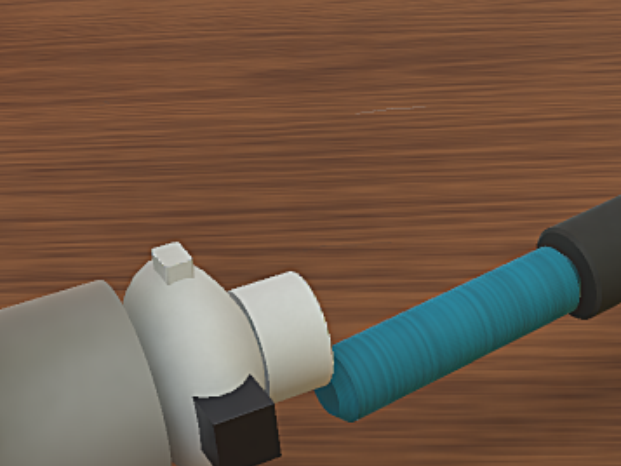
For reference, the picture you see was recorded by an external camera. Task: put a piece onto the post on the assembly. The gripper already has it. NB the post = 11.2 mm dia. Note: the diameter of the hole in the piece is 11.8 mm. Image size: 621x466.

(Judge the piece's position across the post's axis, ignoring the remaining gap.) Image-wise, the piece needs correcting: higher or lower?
Lower
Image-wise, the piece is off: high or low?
High
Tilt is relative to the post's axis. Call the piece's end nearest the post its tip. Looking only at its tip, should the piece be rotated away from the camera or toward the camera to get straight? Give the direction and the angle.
Away from the camera, 5.5°
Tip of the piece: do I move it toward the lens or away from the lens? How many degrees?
Away from the lens, 5.5°
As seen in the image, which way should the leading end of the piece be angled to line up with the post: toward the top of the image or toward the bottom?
top
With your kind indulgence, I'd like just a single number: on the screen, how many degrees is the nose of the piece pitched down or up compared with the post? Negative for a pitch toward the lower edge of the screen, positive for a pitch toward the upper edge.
-5.9°
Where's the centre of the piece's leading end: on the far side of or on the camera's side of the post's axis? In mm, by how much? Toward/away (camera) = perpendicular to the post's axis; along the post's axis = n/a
7.1 mm to the camera's side
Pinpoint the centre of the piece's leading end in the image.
(308, 327)
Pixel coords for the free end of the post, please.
(325, 392)
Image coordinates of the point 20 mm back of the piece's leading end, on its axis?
(171, 373)
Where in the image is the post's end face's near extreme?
(334, 388)
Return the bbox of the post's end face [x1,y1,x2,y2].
[311, 368, 339, 415]
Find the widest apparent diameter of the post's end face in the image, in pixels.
51
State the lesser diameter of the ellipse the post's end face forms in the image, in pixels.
20
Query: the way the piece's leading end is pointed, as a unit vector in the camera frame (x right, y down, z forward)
[0.87, -0.25, 0.41]
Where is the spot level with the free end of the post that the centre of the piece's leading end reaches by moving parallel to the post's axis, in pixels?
(316, 324)
